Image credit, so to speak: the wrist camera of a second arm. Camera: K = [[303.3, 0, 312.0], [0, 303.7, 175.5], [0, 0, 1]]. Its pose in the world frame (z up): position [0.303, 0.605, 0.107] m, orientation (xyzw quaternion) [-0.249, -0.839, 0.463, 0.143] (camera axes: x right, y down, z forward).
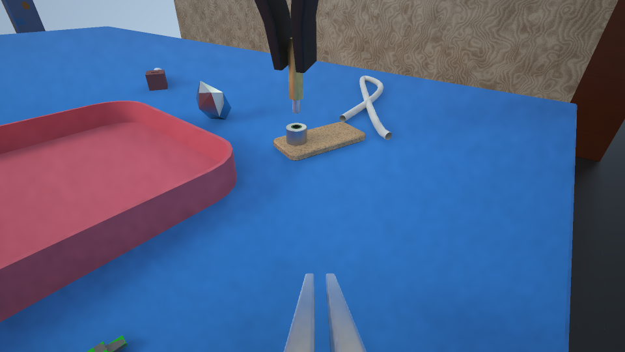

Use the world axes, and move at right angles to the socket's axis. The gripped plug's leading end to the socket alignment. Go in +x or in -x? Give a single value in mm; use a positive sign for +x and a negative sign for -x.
0.1
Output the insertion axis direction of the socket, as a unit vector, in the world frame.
[0.00, 0.00, -1.00]
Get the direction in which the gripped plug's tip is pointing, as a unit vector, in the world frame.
[0.00, 0.00, -1.00]
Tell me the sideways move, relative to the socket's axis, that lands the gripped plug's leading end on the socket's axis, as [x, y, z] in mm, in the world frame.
[0.1, -0.1, 0.0]
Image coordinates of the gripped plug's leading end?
x=296, y=112
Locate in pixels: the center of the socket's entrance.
x=296, y=126
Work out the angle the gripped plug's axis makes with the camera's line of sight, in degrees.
70 deg
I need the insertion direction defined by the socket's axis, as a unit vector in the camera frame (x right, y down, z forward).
[-0.01, 0.85, 0.53]
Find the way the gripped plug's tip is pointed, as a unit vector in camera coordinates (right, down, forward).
[-0.01, 0.85, 0.53]
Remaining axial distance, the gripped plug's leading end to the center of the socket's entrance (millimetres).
11.0 mm
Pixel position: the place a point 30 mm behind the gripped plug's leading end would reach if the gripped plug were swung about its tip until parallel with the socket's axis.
x=295, y=70
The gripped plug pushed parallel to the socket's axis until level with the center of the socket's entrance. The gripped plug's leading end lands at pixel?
x=296, y=126
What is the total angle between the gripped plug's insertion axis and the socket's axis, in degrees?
0 deg
